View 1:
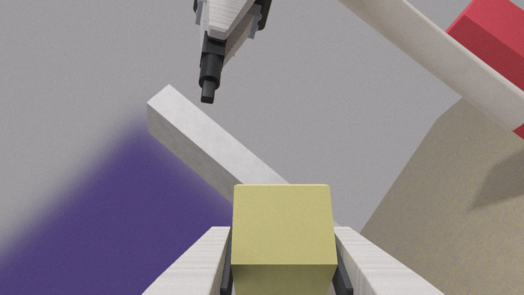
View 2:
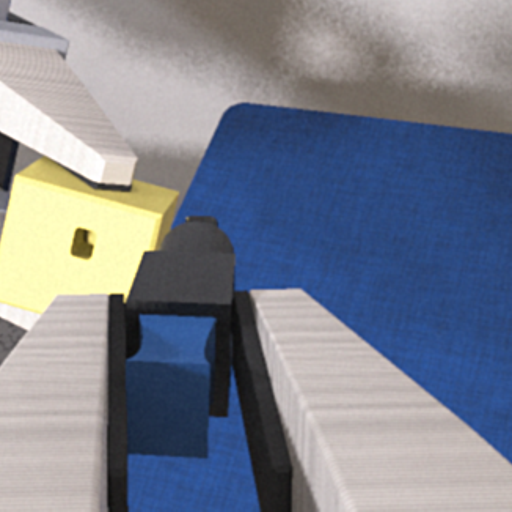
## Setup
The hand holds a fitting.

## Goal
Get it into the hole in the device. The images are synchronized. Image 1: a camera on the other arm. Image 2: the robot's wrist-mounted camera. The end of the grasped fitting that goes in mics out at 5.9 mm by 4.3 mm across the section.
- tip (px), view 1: (207, 100)
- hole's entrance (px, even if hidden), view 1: (267, 210)
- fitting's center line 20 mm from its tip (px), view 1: (210, 71)
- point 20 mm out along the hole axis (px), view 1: (267, 156)
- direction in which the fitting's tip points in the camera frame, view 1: [0.00, 0.76, -0.66]
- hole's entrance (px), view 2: (83, 243)
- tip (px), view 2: (201, 237)
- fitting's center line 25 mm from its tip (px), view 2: (189, 294)
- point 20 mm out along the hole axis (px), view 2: (58, 271)
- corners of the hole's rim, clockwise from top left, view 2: (75, 225), (98, 231), (91, 261), (68, 255)
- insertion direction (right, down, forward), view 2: [0.17, -0.12, 0.98]
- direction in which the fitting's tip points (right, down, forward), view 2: [0.09, -0.14, 0.99]
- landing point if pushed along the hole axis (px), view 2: (249, 148)
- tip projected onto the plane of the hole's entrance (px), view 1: (192, 246)

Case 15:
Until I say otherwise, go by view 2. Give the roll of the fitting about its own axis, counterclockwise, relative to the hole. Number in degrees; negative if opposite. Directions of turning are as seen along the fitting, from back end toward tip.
12.3

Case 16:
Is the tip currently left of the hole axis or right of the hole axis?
right

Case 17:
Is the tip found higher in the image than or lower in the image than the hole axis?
higher

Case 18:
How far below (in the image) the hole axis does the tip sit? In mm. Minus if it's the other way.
-19.6

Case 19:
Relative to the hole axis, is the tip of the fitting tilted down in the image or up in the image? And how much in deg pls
1.0° up

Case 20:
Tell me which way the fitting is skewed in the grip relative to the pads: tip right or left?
right

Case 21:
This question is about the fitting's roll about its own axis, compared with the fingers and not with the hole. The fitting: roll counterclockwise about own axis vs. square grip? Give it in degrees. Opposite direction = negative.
-1.6

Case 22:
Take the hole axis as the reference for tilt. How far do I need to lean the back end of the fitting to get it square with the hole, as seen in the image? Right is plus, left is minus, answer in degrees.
-4.5°

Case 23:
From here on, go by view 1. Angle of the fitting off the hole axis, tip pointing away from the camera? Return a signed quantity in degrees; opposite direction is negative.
-4.6
